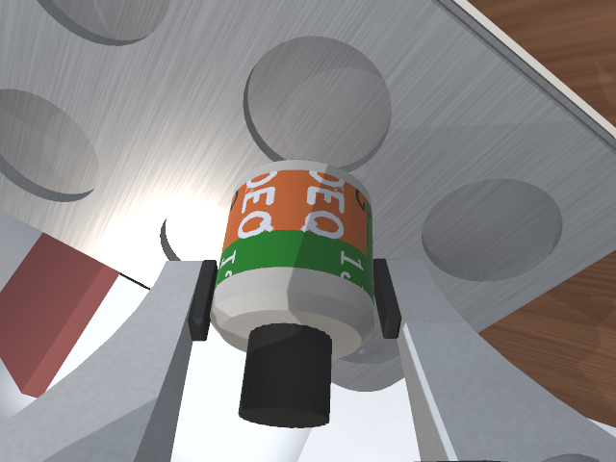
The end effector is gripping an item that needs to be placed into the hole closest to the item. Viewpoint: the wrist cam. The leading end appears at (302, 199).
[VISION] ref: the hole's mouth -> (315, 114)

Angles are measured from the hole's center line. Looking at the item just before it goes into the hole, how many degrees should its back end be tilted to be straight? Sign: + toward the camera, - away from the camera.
+15°
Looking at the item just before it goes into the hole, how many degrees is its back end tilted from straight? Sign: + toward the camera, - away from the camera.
-15°
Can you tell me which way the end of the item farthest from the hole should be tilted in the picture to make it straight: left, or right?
Left
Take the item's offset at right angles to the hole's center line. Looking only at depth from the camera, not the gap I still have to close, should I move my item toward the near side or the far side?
Toward the near side.
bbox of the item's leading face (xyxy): [245, 159, 360, 231]
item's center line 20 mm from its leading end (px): (294, 291)
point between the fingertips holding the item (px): (295, 268)
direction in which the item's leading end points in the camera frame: [0.06, -0.83, 0.56]
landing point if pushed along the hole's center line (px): (311, 166)
